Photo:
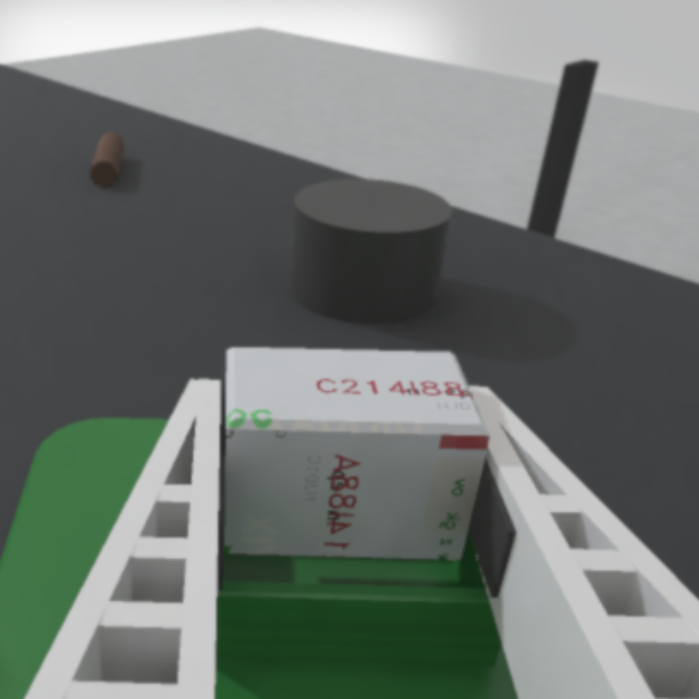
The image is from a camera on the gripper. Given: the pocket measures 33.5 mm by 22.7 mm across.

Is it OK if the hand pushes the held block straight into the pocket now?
Yes. It's lined up and straight, so push it straight in.
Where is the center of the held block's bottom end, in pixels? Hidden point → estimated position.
[333, 514]
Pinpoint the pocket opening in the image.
[343, 524]
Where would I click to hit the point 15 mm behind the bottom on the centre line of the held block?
[345, 419]
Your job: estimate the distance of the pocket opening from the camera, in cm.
11.6 cm
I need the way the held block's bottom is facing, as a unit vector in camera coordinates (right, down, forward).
[-0.01, 0.83, 0.56]
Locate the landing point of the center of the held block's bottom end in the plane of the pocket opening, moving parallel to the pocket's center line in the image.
[332, 521]
